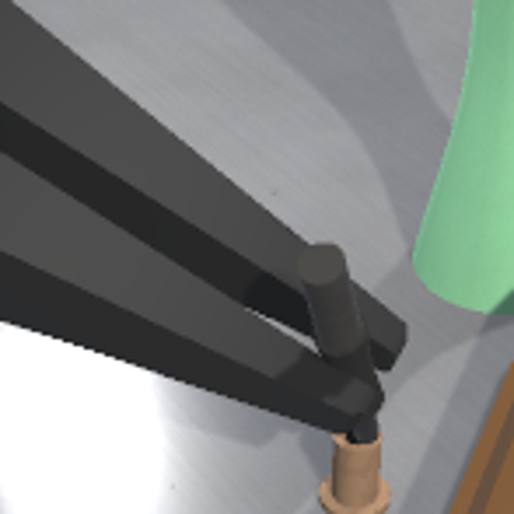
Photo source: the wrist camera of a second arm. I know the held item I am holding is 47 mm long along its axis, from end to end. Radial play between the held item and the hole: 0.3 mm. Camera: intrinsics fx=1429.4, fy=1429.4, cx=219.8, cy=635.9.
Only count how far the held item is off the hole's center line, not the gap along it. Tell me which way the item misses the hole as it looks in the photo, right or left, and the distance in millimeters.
Right, 1.5 millimeters

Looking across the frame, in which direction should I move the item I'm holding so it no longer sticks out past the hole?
To the left.

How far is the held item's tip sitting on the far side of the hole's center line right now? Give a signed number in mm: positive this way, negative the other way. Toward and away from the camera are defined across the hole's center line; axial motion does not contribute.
-0.5

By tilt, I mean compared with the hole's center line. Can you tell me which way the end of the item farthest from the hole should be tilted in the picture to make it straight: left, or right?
Right

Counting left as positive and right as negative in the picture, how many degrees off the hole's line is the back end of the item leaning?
9°

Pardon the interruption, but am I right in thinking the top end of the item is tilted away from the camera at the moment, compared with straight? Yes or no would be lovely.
No

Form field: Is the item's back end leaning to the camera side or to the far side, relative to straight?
The back end leans 22° to the camera side.

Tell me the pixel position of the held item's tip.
x=367, y=433

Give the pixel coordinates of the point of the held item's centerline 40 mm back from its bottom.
x=329, y=293

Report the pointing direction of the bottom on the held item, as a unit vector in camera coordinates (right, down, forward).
[0.22, 0.33, 0.92]

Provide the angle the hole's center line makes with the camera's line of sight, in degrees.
49 degrees

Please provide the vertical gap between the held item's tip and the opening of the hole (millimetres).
0.9 mm

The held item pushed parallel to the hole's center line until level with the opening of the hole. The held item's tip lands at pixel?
x=367, y=437

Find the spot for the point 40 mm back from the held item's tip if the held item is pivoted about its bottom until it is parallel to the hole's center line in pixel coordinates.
x=379, y=209

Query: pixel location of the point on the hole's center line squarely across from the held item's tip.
x=358, y=430
